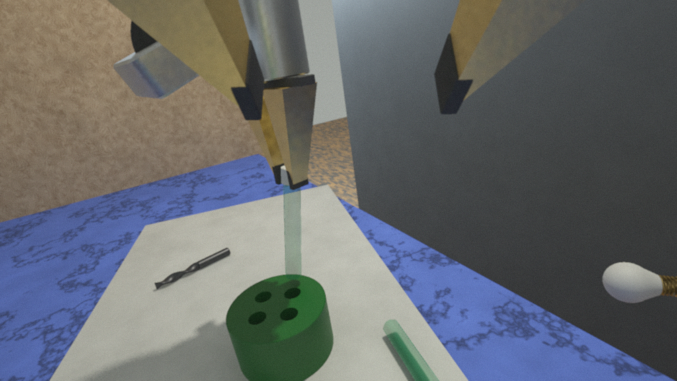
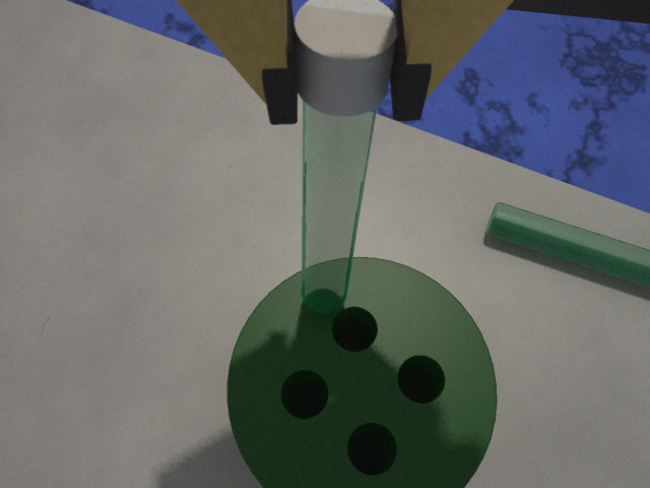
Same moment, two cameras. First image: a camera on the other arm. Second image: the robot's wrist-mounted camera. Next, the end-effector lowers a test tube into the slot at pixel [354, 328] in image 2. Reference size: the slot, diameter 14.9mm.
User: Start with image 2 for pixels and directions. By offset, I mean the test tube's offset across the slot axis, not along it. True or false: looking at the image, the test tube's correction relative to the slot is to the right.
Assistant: True
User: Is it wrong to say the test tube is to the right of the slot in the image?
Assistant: Yes
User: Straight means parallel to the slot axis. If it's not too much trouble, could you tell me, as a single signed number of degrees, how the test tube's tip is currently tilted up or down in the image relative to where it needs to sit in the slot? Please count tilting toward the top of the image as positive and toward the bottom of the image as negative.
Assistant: -10°
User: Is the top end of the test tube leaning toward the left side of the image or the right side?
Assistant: Right side
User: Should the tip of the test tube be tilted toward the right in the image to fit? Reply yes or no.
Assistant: yes
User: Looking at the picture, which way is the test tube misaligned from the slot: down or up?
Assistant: Up
